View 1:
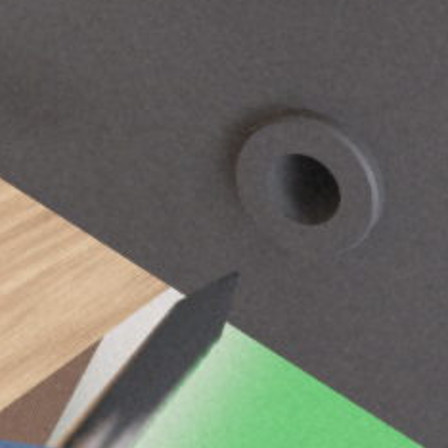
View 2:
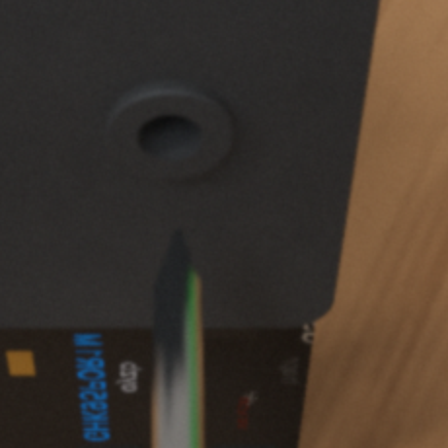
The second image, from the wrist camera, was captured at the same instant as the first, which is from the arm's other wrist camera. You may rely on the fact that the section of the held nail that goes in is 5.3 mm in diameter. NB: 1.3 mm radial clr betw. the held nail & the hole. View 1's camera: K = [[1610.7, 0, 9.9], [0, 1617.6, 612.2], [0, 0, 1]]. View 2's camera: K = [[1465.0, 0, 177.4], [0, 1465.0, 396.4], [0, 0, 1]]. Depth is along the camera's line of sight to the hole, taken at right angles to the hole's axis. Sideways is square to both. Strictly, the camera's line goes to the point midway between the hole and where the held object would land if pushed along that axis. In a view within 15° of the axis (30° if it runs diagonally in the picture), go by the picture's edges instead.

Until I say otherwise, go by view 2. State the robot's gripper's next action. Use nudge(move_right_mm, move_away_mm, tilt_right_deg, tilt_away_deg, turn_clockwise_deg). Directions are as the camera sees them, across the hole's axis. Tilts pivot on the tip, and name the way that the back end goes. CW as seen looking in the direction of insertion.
nudge(-0.9, 0.0, 0, 0, 0)
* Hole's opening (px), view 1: (303, 190)
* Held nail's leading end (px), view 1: (235, 274)
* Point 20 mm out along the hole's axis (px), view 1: (208, 304)
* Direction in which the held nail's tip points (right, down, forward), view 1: [0.53, -0.66, 0.53]
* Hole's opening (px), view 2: (170, 138)
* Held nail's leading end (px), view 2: (177, 231)
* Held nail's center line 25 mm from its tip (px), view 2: (177, 421)
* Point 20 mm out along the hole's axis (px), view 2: (169, 274)
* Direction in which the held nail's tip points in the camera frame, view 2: [0.00, -0.84, 0.54]
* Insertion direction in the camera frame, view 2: [0.00, -0.85, 0.53]
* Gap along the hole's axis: 14 mm
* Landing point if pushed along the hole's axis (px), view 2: (177, 138)
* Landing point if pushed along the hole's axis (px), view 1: (300, 196)
